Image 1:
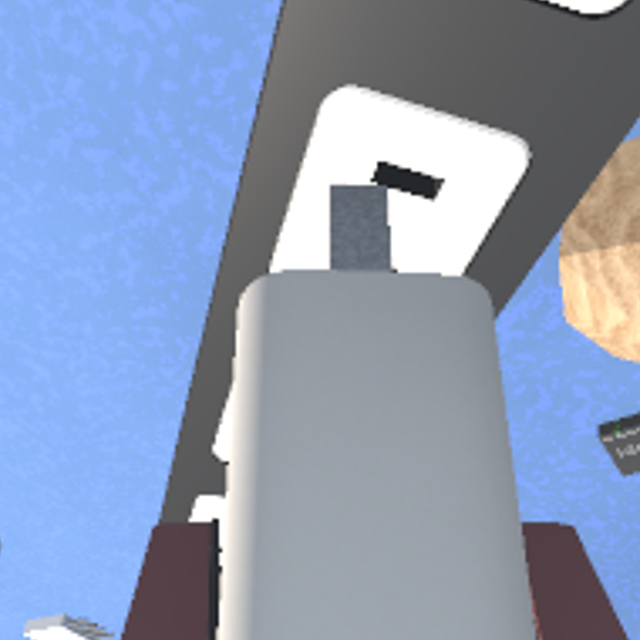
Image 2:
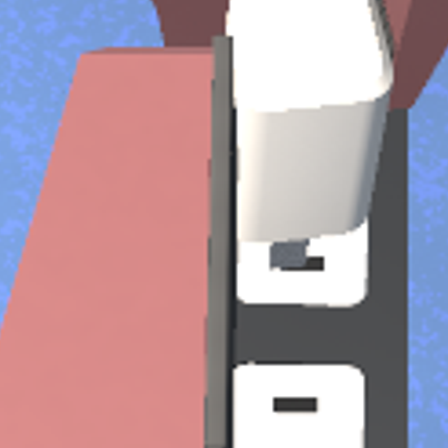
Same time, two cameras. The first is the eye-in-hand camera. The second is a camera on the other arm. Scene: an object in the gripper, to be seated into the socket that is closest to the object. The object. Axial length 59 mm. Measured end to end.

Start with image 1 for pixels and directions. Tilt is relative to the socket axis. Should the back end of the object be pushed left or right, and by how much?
Left, 5.6°
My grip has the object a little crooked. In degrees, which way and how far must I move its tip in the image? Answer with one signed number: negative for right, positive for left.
-5.6°
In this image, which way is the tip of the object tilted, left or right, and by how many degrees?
Left, 5.6 degrees
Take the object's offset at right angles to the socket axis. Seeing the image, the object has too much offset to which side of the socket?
The left
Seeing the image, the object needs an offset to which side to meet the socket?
The right
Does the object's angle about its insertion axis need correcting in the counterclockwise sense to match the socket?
No.
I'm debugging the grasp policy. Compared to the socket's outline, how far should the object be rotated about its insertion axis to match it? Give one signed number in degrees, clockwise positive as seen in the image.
12.0°
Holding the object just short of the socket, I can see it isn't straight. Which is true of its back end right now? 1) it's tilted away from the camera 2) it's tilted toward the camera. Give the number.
1
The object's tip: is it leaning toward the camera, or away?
toward
